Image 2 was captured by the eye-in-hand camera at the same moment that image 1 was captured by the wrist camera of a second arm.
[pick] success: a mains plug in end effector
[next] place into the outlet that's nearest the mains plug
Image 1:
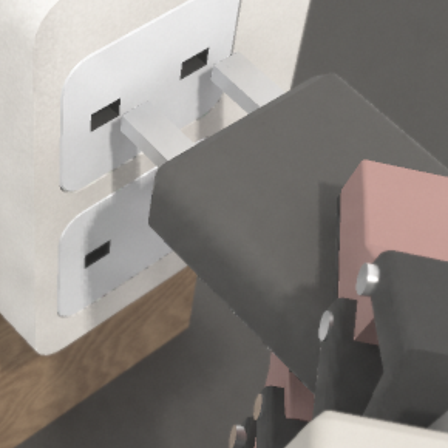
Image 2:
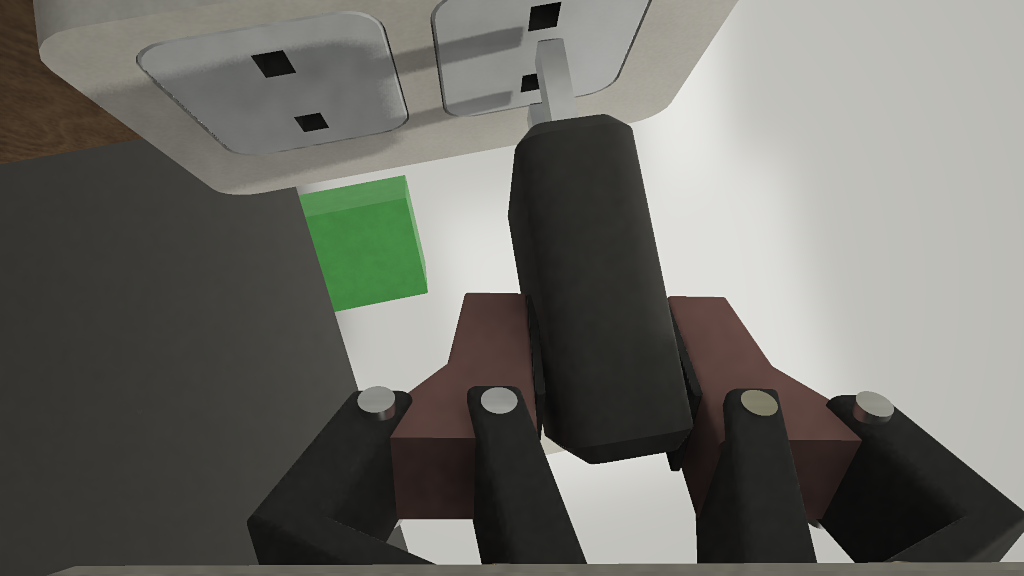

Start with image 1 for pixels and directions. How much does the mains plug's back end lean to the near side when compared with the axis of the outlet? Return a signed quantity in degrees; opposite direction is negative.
-1

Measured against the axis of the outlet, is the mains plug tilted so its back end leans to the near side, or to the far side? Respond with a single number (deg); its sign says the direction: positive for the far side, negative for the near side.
1
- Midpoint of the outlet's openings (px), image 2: (538, 52)
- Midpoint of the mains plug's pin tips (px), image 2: (542, 81)
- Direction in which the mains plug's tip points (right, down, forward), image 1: [-0.61, -0.66, 0.43]
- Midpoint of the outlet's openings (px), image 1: (150, 88)
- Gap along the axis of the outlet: 3.3 mm
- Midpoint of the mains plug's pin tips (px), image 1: (178, 88)
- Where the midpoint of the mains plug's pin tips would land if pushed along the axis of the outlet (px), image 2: (538, 63)

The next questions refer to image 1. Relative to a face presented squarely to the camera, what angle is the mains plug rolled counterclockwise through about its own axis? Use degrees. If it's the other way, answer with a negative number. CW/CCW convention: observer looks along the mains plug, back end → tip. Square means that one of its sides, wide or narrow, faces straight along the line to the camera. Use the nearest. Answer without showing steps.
-36
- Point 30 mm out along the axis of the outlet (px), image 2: (577, 221)
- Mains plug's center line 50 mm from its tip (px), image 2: (594, 364)

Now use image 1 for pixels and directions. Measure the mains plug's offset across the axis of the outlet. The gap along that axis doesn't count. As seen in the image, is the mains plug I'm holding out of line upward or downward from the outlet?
upward

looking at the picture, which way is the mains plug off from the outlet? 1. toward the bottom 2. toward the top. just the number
2

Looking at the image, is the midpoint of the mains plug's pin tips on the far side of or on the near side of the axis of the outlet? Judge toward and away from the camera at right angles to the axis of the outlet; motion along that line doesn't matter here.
Far side
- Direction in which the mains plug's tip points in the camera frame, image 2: [-0.16, -0.97, 0.16]

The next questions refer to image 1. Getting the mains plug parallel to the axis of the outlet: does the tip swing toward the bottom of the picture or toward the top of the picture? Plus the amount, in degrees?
Down, 3°

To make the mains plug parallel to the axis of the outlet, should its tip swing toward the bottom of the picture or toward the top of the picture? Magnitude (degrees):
Down, 3°
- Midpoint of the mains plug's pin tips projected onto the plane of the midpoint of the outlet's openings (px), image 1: (166, 78)
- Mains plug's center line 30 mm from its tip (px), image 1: (289, 191)

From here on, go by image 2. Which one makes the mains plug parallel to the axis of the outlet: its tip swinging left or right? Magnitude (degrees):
Left, 2°

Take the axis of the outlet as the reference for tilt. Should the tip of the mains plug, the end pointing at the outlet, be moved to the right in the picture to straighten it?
No
